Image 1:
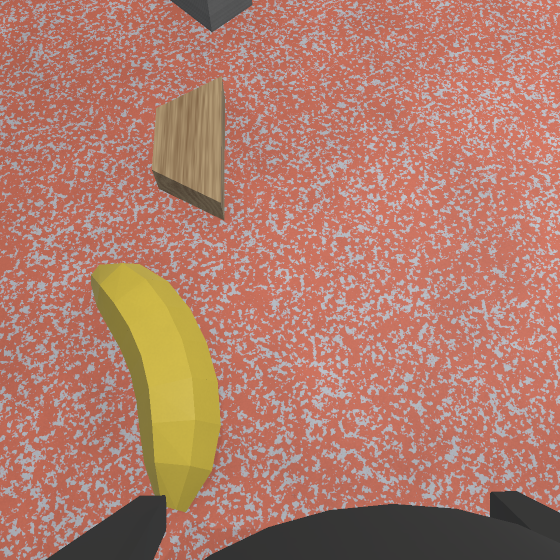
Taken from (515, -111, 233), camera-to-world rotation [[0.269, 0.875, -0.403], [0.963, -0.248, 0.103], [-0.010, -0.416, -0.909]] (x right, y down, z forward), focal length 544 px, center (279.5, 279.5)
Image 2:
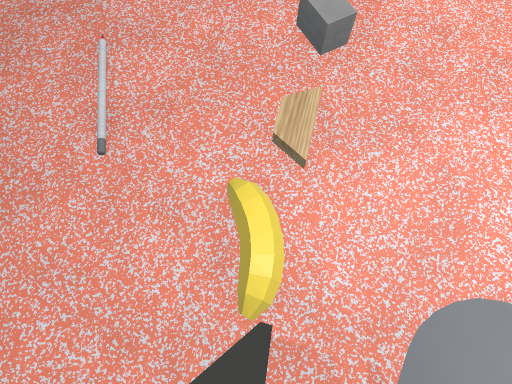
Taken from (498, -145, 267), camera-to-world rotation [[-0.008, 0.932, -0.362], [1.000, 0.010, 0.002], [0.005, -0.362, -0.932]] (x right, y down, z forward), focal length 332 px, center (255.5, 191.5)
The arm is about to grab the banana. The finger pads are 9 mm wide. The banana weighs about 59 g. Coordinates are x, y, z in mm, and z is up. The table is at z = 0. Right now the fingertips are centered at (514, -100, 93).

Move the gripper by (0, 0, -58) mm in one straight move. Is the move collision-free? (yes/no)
yes

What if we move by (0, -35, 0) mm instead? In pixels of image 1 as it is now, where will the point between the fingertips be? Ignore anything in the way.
(182, 553)

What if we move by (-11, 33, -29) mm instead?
(413, 443)
